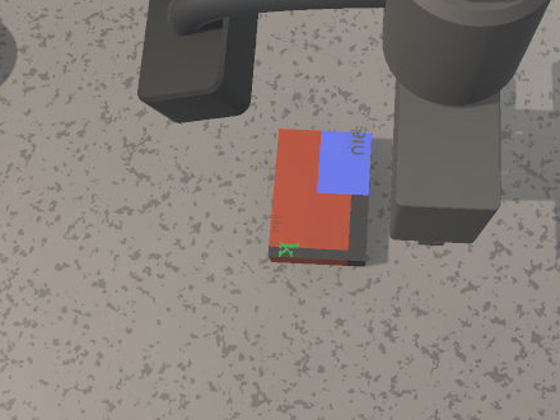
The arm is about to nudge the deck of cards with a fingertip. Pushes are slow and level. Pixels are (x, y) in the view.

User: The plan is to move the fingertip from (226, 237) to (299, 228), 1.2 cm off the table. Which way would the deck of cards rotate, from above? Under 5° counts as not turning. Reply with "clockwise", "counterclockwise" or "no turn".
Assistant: counterclockwise
